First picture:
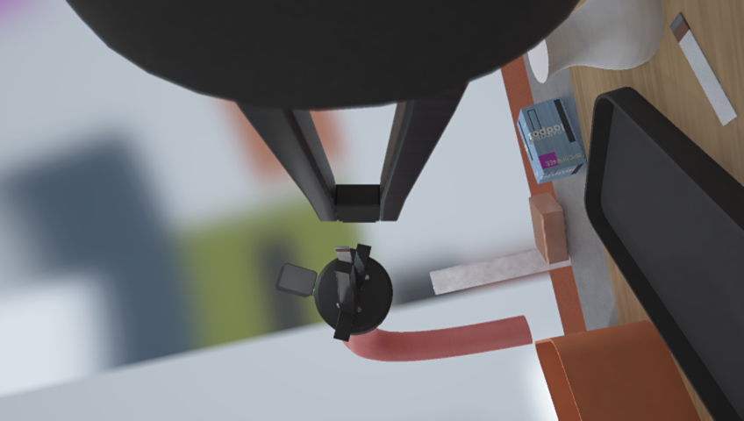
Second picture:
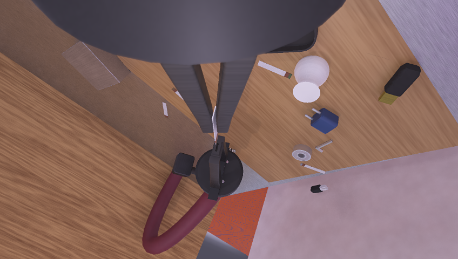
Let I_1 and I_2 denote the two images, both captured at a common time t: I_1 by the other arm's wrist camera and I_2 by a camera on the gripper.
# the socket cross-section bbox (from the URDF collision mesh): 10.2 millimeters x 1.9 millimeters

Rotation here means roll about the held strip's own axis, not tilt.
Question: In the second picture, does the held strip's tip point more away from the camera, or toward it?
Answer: Away
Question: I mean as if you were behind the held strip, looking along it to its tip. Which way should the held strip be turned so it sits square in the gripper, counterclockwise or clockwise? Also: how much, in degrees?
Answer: 13 degrees counterclockwise
